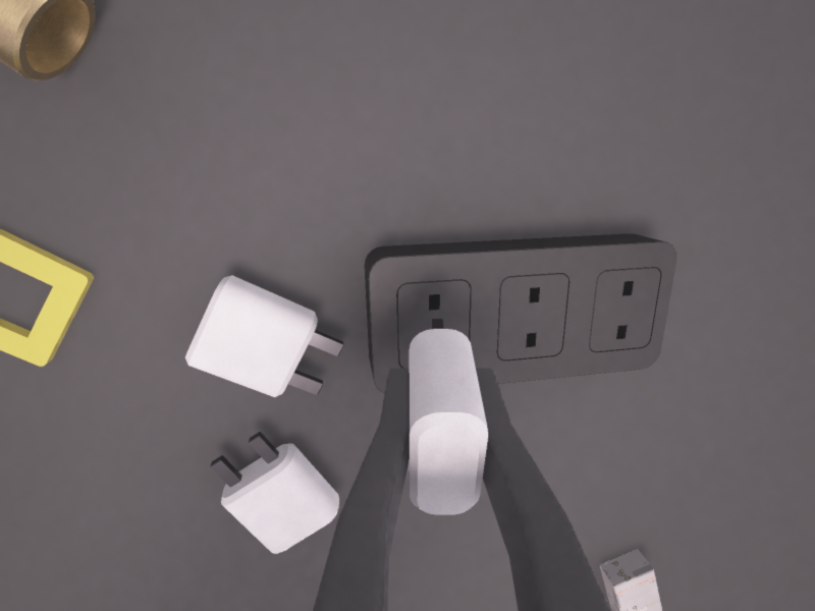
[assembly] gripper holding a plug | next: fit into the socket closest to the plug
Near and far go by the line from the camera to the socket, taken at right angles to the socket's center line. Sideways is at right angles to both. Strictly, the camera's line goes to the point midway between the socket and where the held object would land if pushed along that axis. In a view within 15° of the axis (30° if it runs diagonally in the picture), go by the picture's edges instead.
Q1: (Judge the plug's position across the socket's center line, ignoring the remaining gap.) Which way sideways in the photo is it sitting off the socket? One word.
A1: left
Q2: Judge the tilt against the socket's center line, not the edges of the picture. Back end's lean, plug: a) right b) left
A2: b
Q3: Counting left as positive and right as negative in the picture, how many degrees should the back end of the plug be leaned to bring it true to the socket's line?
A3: -14.5°
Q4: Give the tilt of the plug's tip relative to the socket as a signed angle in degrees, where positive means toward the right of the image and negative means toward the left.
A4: +14.5°
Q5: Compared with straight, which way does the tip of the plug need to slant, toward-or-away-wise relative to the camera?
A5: Away from the camera
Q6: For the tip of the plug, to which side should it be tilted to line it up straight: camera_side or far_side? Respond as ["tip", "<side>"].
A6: ["tip", "far_side"]
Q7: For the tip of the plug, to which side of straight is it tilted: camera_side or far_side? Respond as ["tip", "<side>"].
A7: ["tip", "camera_side"]
